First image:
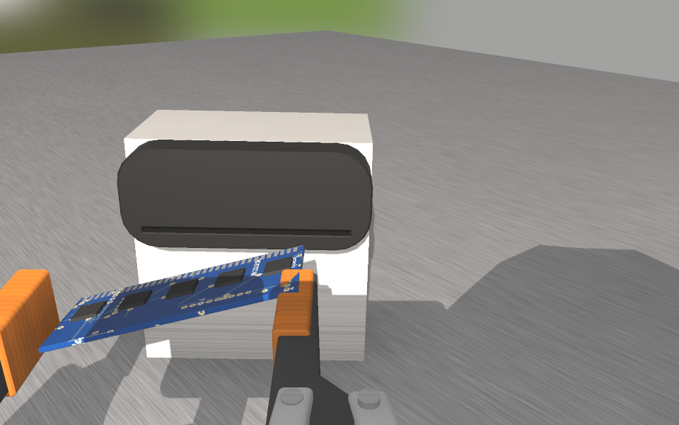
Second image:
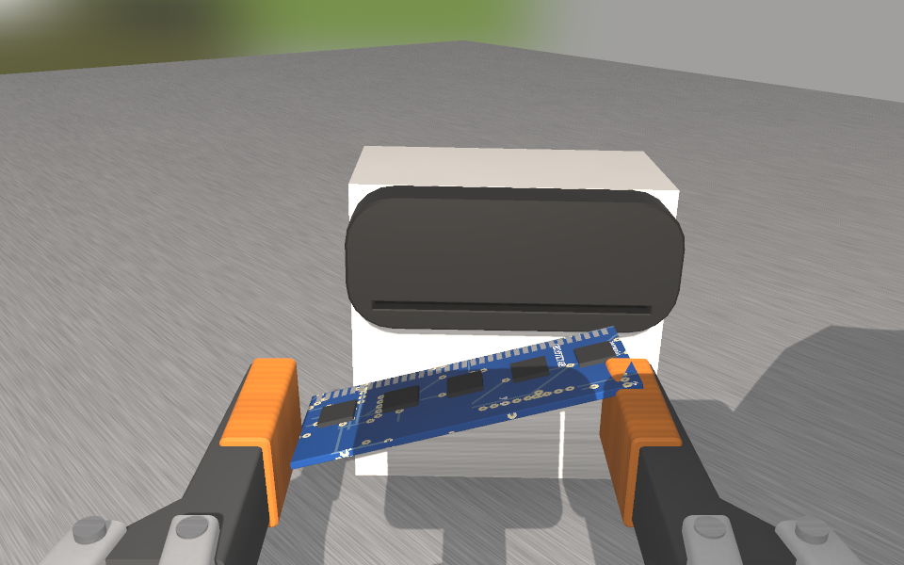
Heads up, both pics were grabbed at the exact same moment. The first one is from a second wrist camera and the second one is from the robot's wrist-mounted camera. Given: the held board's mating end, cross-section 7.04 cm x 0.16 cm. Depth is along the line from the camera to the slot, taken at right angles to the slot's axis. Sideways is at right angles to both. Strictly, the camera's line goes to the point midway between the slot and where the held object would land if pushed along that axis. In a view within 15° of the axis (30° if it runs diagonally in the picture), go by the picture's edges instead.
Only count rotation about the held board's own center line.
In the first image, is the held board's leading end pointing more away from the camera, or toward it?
away

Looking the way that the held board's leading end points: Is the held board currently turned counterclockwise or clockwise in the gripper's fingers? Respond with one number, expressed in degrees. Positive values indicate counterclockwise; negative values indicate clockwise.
14

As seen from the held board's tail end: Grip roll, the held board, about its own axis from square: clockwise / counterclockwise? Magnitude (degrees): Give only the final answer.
14° counterclockwise

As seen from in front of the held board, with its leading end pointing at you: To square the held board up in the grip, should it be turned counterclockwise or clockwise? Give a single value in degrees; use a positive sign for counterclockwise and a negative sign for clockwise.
14
